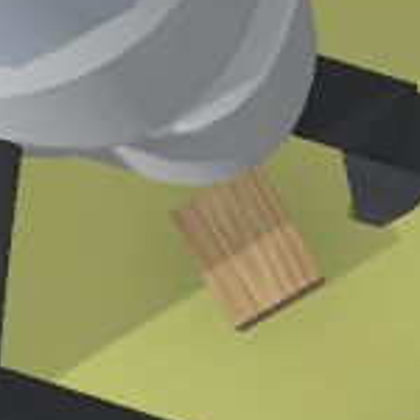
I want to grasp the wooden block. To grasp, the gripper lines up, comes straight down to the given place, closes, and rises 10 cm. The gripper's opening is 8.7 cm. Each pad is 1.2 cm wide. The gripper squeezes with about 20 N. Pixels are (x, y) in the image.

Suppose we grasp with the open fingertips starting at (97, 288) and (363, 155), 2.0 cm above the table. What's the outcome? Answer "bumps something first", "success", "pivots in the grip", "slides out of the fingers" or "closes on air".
success
